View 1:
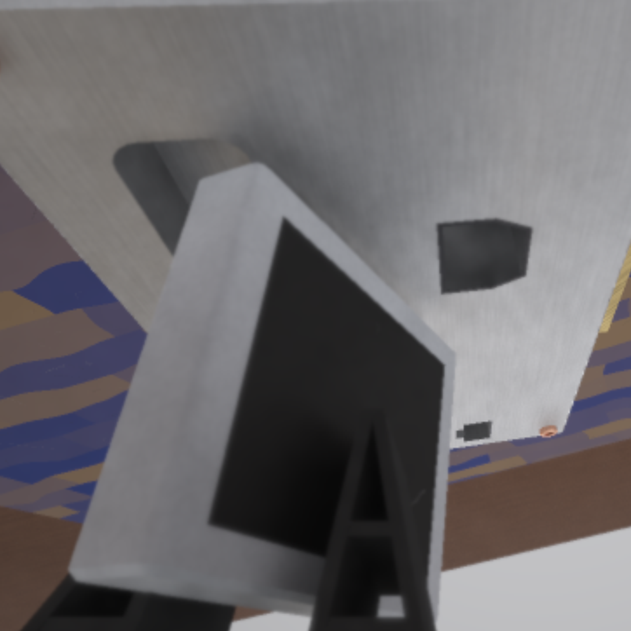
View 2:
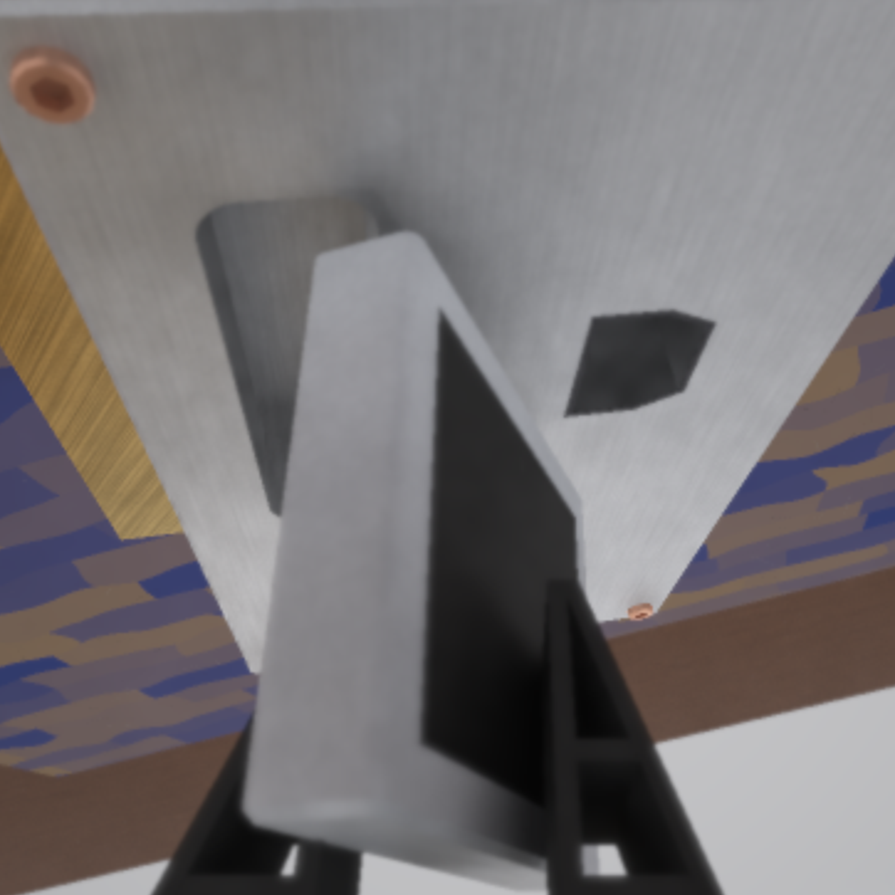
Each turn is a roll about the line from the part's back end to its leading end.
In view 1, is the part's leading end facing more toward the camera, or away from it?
Away
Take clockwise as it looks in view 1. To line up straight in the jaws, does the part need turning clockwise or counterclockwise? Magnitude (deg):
Clockwise, 20°
